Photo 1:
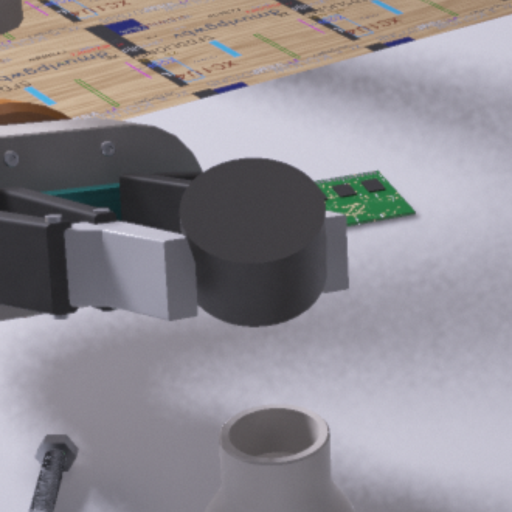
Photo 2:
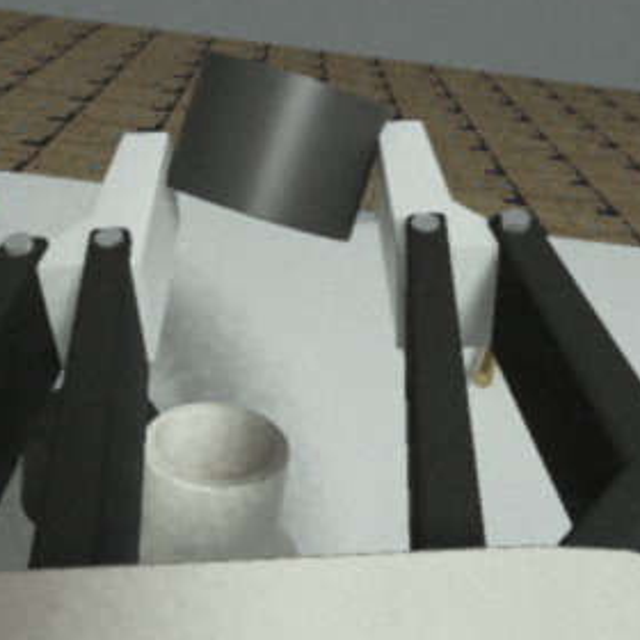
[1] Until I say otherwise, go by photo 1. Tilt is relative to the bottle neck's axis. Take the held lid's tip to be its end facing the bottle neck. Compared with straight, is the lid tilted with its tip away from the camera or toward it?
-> It's tilted with its tip away from the camera.
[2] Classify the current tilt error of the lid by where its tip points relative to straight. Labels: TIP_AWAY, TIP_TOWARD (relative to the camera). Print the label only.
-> TIP_AWAY
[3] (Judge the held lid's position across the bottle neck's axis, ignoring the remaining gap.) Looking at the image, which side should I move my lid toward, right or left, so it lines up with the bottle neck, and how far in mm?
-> Right, 2.9 mm
